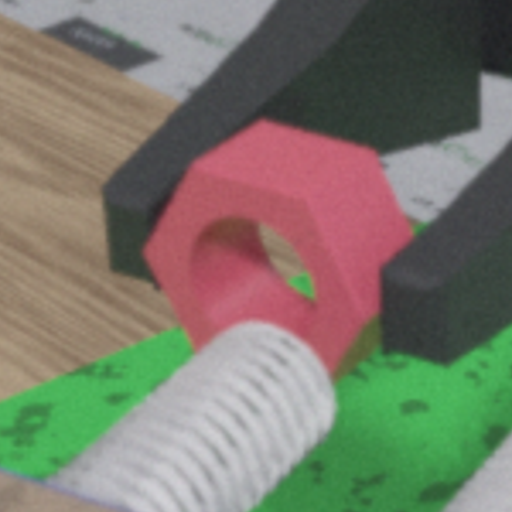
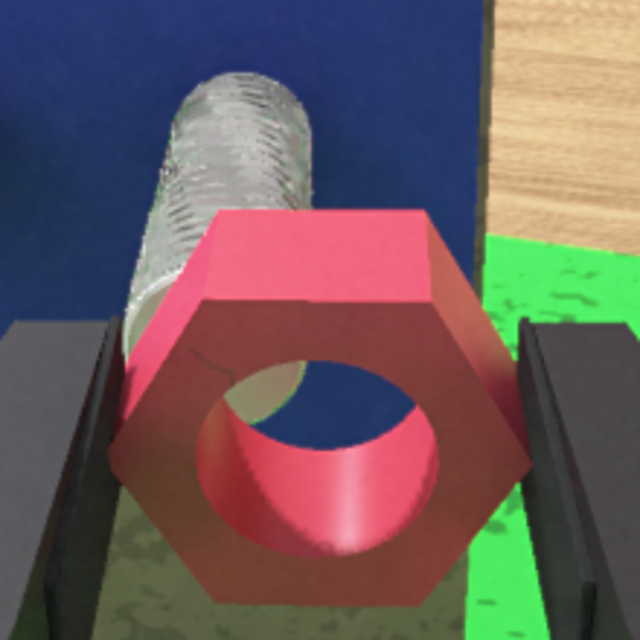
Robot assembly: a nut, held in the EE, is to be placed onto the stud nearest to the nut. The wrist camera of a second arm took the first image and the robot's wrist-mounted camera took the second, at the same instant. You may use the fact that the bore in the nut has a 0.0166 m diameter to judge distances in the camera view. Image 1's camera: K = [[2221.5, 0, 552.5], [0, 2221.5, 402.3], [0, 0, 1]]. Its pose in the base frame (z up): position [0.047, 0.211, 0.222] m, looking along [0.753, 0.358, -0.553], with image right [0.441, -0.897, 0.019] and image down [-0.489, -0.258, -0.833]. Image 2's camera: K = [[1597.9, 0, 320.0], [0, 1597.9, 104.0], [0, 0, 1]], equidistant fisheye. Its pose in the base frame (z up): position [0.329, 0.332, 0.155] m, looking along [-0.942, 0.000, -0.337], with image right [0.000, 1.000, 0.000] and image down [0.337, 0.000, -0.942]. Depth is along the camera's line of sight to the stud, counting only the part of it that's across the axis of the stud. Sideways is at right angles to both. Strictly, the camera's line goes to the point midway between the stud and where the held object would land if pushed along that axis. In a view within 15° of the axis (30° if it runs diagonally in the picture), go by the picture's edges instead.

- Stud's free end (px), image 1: (275, 384)
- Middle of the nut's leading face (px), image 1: (251, 286)
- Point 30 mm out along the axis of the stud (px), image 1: (413, 260)
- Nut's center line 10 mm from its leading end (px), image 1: (301, 250)
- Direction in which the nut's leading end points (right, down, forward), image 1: [-0.46, 0.45, -0.77]
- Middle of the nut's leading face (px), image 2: (322, 360)
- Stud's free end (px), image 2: (214, 353)
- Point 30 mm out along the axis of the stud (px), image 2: (188, 568)
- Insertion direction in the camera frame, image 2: [0.00, -0.34, 0.94]
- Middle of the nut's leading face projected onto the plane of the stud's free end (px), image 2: (322, 303)
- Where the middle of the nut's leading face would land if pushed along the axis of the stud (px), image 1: (202, 327)

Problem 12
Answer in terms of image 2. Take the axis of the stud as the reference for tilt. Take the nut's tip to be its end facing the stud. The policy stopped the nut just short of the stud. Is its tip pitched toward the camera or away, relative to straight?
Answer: Its tip is pitched toward the camera.

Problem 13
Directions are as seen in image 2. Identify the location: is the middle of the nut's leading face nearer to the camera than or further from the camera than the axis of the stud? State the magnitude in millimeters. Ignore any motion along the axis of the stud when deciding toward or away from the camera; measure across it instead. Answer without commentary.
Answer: Nearer, 5 mm

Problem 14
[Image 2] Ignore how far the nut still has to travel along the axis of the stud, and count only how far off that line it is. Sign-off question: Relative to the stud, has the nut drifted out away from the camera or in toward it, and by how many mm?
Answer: In toward the camera, 5 mm

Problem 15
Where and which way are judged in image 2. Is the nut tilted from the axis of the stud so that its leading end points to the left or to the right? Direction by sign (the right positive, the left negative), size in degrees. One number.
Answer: +1
